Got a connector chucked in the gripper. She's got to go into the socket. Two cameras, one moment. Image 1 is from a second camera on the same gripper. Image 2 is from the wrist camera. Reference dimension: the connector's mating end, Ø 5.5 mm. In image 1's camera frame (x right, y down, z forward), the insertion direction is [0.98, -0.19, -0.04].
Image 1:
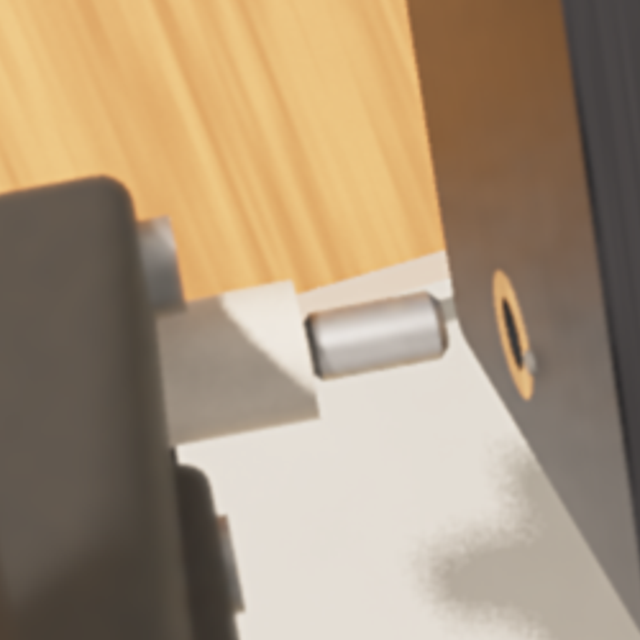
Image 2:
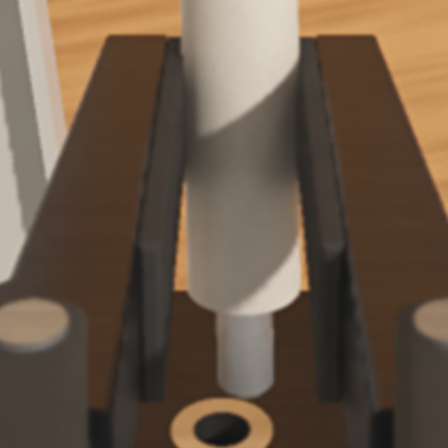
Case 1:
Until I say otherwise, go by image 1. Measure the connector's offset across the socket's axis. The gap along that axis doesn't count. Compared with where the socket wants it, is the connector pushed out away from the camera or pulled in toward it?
Pulled in
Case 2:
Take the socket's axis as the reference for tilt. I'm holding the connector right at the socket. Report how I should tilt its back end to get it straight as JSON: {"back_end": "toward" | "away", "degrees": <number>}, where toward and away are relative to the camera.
{"back_end": "toward", "degrees": 2}
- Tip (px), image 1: [443, 322]
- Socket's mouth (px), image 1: [512, 334]
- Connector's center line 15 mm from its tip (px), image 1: [255, 358]
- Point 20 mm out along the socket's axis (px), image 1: [264, 379]
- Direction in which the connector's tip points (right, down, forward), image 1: [0.98, -0.20, -0.07]
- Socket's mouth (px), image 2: [221, 429]
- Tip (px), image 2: [245, 387]
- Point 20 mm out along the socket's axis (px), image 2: [221, 248]
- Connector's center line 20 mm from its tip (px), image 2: [242, 199]
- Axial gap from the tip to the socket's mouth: 5 mm
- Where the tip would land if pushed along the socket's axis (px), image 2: [245, 435]
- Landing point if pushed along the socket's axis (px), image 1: [511, 310]
